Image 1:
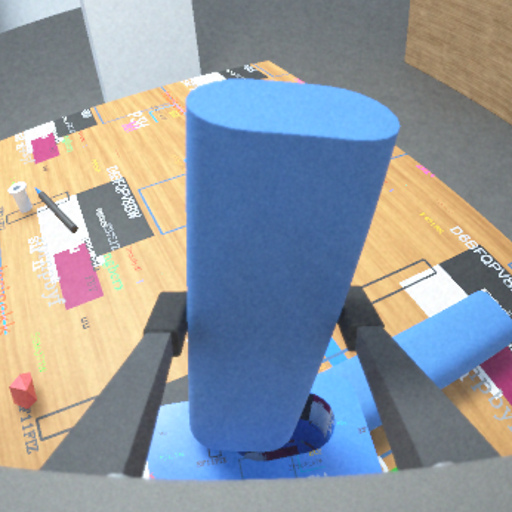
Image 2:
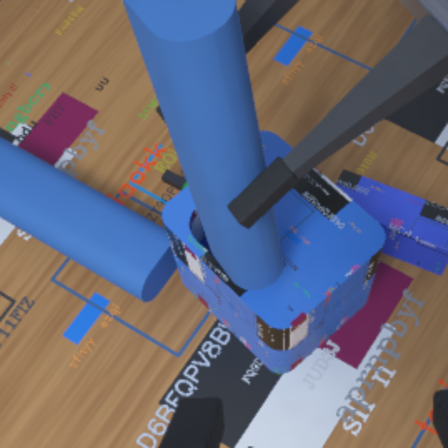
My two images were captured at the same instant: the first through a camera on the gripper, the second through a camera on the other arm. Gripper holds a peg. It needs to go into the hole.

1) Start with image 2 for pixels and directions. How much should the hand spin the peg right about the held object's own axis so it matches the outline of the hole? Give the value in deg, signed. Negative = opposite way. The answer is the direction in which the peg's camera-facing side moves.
10

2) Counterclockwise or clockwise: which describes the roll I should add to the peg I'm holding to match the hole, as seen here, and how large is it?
Counterclockwise, 10°.

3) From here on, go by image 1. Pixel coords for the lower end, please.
(242,422)

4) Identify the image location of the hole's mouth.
(282,425)

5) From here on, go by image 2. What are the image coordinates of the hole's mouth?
(229,233)

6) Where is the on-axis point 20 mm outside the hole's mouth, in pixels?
(225,209)

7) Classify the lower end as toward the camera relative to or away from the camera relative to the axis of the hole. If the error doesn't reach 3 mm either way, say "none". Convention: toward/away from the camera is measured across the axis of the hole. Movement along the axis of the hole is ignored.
toward

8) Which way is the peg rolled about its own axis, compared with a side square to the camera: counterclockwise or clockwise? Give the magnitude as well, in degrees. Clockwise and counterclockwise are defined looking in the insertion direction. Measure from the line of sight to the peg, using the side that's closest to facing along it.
19° counterclockwise

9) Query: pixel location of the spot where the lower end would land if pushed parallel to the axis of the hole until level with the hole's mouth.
(246,258)

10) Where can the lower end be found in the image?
(246,253)

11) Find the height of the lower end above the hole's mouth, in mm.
4.3

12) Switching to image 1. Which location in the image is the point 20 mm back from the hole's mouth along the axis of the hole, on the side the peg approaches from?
(283,403)

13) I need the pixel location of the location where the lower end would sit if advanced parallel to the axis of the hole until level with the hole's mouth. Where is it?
(242,426)

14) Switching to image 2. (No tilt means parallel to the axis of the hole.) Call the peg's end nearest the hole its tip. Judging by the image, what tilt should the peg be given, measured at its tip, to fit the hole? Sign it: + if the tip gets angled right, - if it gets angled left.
-5°

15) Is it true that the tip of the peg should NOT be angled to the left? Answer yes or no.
no

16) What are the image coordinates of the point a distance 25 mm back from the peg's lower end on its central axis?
(237,220)

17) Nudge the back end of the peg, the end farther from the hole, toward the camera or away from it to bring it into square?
Toward the camera

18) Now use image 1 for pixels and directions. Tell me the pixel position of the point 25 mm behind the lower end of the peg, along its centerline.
(248,390)

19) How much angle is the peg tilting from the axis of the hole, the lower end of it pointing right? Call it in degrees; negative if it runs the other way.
-7

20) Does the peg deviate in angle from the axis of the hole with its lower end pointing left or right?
left
